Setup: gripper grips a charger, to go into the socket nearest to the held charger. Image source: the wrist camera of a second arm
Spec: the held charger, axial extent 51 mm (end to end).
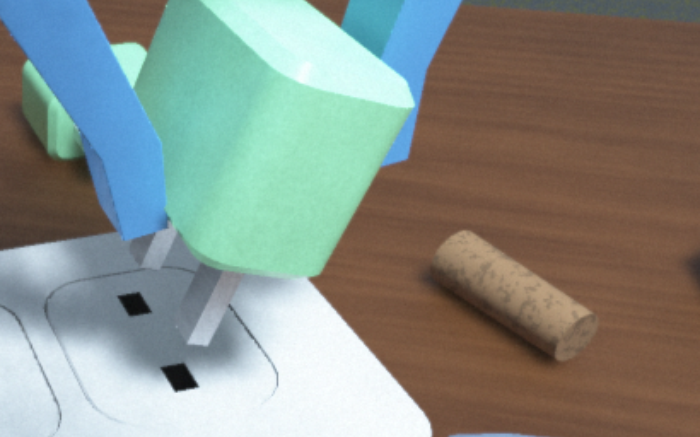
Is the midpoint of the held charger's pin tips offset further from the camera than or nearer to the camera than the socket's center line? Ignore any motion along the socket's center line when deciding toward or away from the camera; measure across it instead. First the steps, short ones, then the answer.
Lower end at (164, 296), socket at (156, 339)
Gap along the axis ≈ 10.8 mm
Pushed straight in, it lands at (160, 344)
Its miss has a component of 5.1 px nearer to the camera
Scale that way ≈ 3.44 px/mm
Offset = 5.1 / 3.44 = 1.5 mm
So: nearer
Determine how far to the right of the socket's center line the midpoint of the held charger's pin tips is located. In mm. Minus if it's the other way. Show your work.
Lower end at (164, 296), socket at (156, 339)
Gap along the axis ≈ 10.8 mm
Pushed straight in, it lands at (160, 344)
Its miss has a component of 4.5 px to the right
Scale that way ≈ 5.57 px/mm
Offset = 4.5 / 5.57 = 0.8 mm
So: +0.8
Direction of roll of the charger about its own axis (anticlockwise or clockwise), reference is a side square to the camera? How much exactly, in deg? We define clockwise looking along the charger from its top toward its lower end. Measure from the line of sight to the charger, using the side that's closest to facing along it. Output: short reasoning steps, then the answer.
Across its lower end, its midline runs from (154, 295) to (174, 297)
Square to the camera, that would run from (154, 291) to (175, 301)
So it's rolled about 35° anticlockwise
So: anticlockwise, 35°
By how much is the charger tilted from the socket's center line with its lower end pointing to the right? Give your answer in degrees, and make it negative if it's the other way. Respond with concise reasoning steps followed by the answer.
Lower end at (164, 296)
50 mm back along its center line: (291, 30)
If it were straight, that would be at (191, 23)
The difference has a component of 102.5 px to the right
At about 6.86 px/mm, that's 102.5 / 6.86 = 14.9 mm
Its top leans asin(14.9 / 50) = 17° that way, so its lower end points to the left
So: -17
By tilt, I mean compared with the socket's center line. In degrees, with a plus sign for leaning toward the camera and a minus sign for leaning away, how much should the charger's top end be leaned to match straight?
+7°
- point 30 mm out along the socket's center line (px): (169, 197)
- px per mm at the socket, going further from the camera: 3.4
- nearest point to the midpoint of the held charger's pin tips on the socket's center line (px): (160, 291)
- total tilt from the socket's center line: 19°
